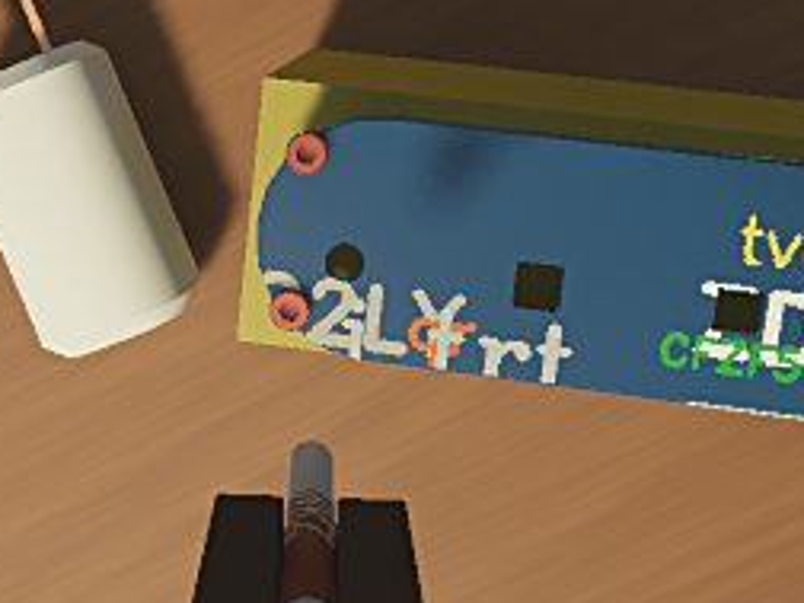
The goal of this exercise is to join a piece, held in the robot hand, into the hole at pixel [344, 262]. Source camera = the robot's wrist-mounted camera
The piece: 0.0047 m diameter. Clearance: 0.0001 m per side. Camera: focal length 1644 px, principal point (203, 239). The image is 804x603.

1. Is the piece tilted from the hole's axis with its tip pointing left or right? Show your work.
Tip at (311, 462)
30 mm back along its center line: (308, 565)
If it were straight, that would be at (276, 565)
The difference has a component of 31.7 px right
At about 11.25 px/mm, that's 31.7 / 11.25 = 2.8 mm
Its back end leans asin(2.8 / 30) = 5° that way, so its tip points left
Answer: Left

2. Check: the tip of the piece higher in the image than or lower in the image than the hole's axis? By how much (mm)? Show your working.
Tip at (311, 462), hole at (344, 262)
Gap along the axis ≈ 34.5 mm
Pushed straight in, it lands at (339, 378)
Its miss has a component of 116.1 px down in the image
Scale that way ≈ 7.74 px/mm
Offset = 116.1 / 7.74 = 15.0 mm
Answer: Lower, 15.0 mm

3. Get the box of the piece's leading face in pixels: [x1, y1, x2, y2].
[289, 440, 333, 483]

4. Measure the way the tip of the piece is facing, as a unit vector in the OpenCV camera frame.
[0.07, -0.17, 0.98]

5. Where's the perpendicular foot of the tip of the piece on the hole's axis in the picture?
(317, 324)
